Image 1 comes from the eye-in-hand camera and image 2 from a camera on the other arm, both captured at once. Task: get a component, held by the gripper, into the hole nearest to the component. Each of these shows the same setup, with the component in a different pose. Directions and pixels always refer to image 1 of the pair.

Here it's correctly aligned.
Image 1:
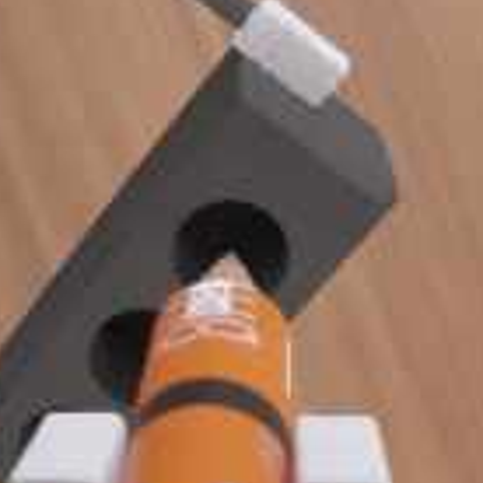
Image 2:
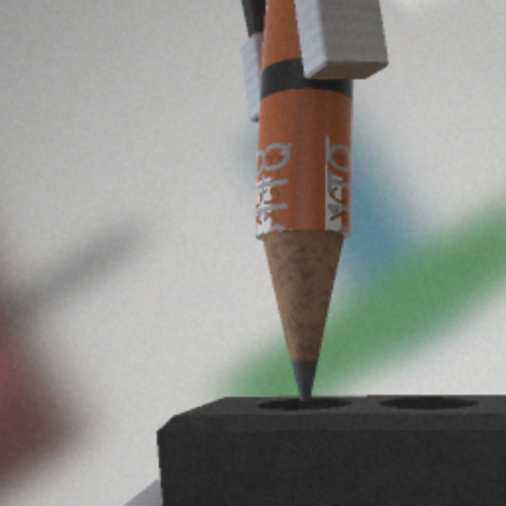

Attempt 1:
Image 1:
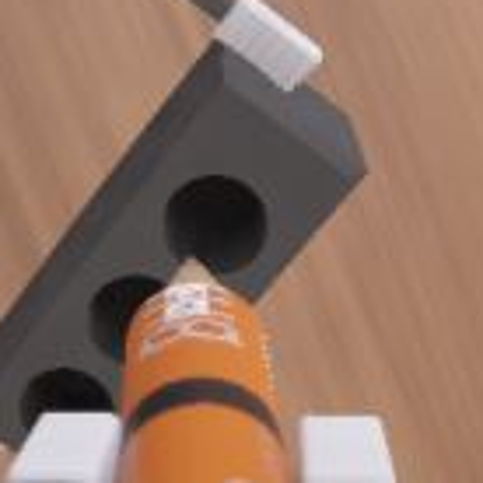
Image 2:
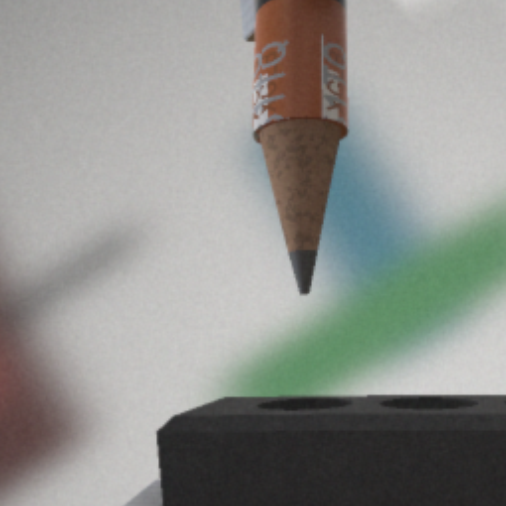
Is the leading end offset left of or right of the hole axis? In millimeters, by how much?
left, 3 mm

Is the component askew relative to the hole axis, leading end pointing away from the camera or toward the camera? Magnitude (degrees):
away, 1°

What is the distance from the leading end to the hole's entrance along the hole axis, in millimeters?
19 mm

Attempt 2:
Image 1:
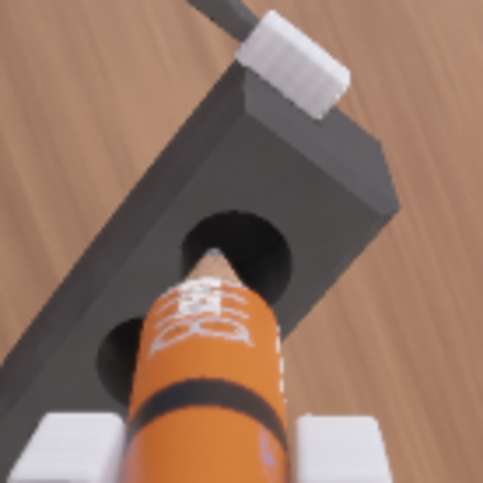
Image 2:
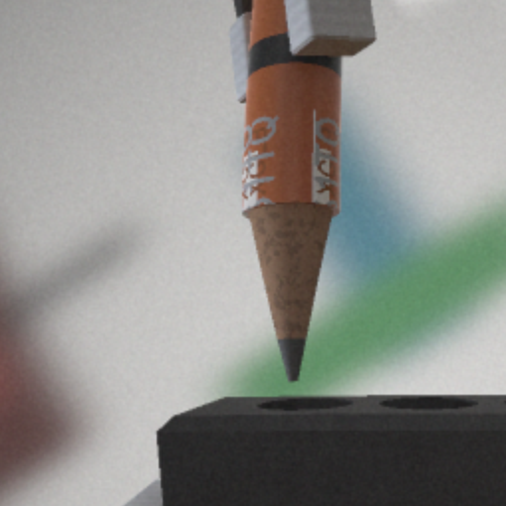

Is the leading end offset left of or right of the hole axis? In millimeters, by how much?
left, 3 mm

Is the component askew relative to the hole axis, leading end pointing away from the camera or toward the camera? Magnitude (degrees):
0°

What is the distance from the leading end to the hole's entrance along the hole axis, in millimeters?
4 mm
